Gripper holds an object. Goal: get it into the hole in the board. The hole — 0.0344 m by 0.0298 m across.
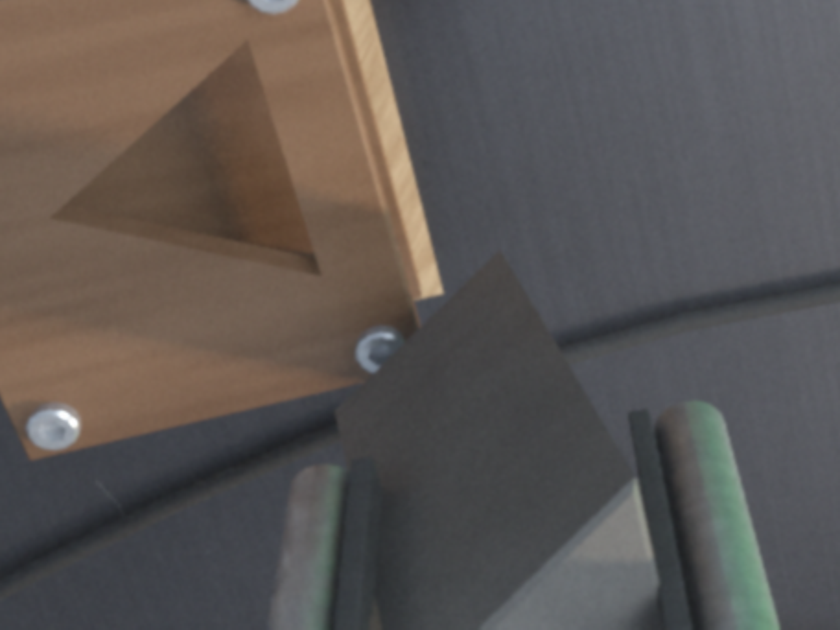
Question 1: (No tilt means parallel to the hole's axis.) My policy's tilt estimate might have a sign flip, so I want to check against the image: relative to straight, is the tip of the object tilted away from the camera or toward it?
The tip is tilted away from the camera.
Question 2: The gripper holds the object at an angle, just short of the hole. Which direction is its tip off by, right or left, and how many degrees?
Left, 6 degrees
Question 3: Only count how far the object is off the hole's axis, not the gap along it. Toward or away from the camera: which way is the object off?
Away from the camera
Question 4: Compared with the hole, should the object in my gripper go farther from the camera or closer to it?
It should go closer to the camera.
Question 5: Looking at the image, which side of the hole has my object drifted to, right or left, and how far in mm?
Right, 32 mm
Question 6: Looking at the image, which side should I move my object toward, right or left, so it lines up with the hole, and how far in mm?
Left, 32 mm
